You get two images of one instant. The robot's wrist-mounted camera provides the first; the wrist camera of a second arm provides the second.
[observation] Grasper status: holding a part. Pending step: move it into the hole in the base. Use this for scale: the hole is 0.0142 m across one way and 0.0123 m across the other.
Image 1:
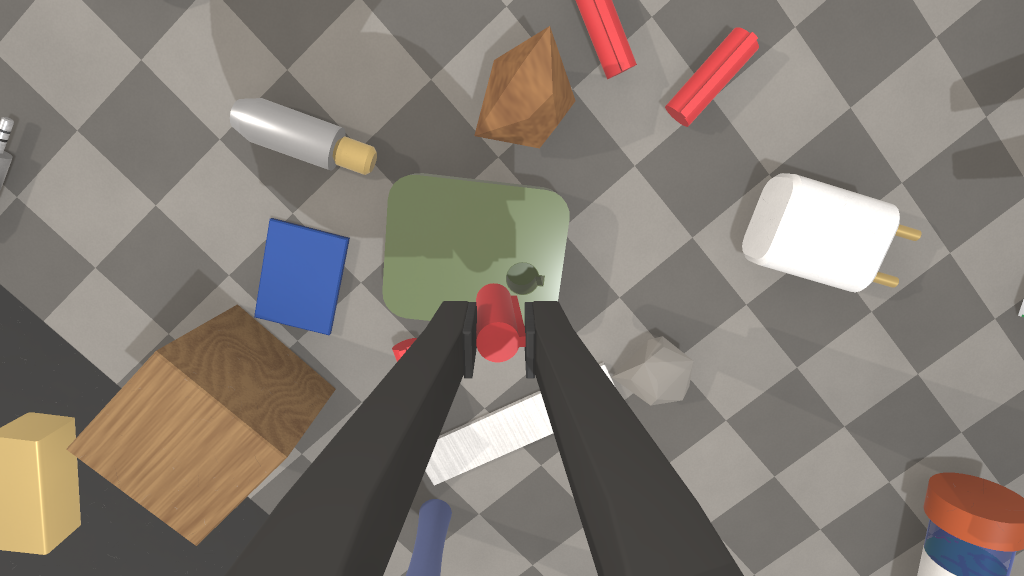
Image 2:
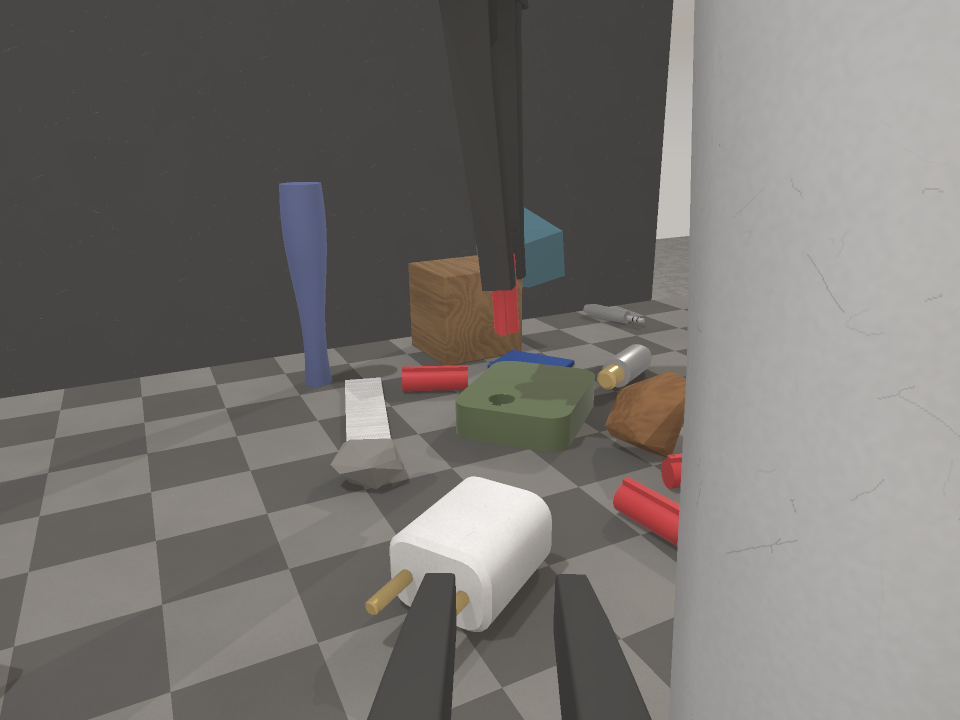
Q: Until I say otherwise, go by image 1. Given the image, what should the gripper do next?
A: Swing the part's tail end 3.0° left and 3.0° toward the top of the picture, pivoting on its tip. Turn it 6.6° clockwise, as seen from its tail end. Move the part 10 mm right. Then slide it straight in.
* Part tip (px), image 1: [493, 300]
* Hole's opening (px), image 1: [522, 278]
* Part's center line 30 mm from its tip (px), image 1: [497, 335]
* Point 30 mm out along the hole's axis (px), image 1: [525, 300]
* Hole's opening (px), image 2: [501, 398]
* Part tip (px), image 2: [506, 330]
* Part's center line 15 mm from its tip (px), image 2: [504, 298]
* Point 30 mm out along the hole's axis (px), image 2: [501, 336]
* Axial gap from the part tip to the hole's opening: 30 mm
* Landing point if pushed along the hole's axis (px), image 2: [506, 390]
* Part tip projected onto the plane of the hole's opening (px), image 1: [495, 278]
